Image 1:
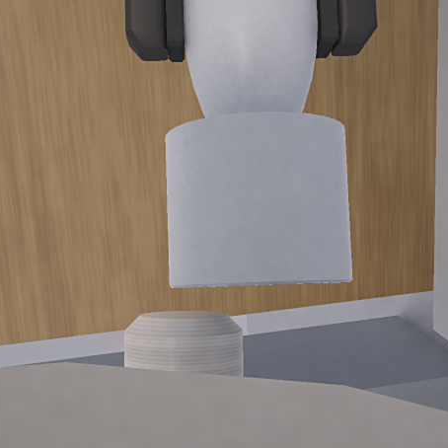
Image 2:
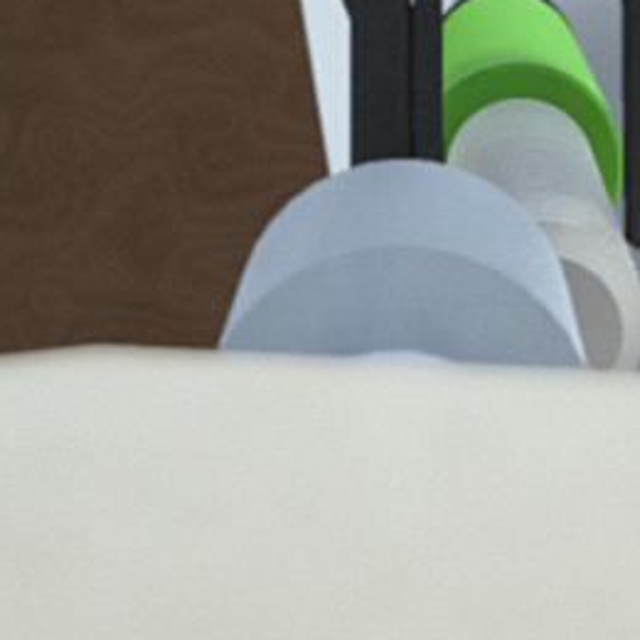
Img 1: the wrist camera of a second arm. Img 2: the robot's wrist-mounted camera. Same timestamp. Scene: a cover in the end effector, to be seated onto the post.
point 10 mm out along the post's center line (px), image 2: [551, 381]
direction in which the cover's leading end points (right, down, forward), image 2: [0.00, -0.20, 0.98]
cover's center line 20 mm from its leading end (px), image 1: [253, 126]
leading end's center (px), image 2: [404, 318]

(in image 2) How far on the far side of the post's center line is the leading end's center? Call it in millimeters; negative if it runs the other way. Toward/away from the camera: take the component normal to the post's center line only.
-2.3

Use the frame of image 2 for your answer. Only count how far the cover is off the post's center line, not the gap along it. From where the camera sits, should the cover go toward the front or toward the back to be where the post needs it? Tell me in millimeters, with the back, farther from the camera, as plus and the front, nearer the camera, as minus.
+2.3 mm
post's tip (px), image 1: [183, 314]
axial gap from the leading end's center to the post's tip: 3.7 mm
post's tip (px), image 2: [543, 332]
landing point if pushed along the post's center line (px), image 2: [406, 302]

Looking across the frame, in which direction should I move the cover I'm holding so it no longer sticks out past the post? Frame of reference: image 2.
To the right.

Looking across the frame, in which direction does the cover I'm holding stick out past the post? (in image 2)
To the left.
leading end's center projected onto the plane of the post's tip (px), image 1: [260, 315]
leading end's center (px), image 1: [260, 285]

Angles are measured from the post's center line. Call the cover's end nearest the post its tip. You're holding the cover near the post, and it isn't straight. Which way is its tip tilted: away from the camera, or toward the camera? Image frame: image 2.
toward

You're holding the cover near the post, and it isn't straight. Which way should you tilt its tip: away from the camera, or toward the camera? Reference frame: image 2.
away

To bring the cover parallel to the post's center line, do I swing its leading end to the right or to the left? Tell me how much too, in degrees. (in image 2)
1° right
